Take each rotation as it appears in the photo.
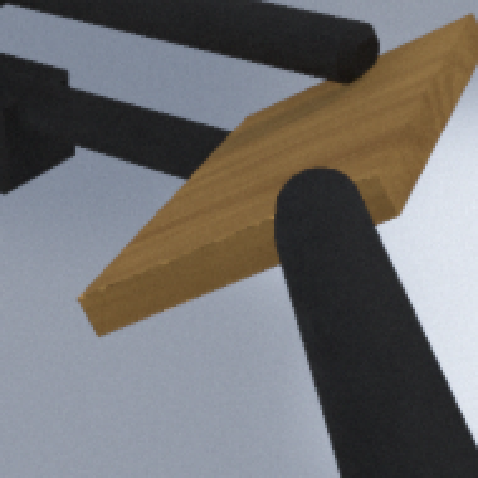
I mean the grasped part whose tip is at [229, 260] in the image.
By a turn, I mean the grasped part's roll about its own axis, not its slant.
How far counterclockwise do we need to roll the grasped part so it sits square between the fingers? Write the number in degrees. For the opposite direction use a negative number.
-29.0
